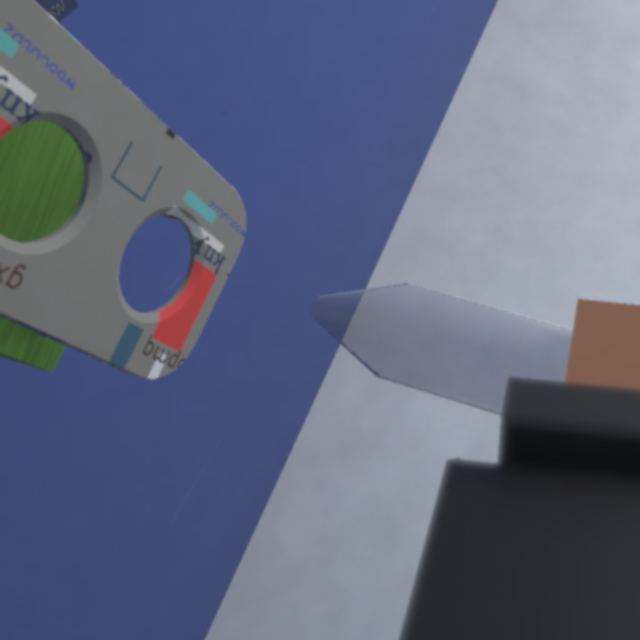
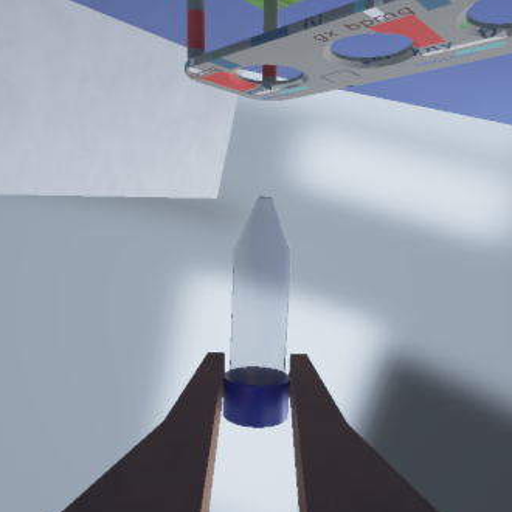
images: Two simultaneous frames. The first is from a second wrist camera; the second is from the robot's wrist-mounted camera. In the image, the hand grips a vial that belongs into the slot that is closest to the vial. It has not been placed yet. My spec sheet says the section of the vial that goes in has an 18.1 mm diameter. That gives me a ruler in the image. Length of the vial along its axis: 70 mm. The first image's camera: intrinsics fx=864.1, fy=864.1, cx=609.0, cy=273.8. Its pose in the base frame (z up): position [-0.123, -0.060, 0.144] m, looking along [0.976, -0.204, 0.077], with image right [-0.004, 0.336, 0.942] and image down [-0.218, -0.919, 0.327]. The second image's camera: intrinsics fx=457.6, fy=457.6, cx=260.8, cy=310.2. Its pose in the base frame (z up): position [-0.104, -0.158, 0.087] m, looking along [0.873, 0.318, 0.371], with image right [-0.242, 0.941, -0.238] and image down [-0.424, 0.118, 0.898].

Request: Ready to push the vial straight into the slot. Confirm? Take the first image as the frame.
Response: Yes. It's lined up and straight, so push it straight in.
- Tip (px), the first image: (318,307)
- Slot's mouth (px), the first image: (163,265)
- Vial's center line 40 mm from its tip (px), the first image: (516,366)
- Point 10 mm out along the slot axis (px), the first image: (207,277)
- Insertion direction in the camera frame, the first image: [-0.95, -0.23, 0.20]
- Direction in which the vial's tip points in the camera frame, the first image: [-0.95, -0.25, 0.21]
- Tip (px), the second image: (265,197)
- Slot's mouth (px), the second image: (268,78)
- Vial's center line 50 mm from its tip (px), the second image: (258,355)
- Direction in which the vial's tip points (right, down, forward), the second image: [0.04, -0.98, -0.17]
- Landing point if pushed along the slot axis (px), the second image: (267,78)
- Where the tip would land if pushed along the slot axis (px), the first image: (163,267)
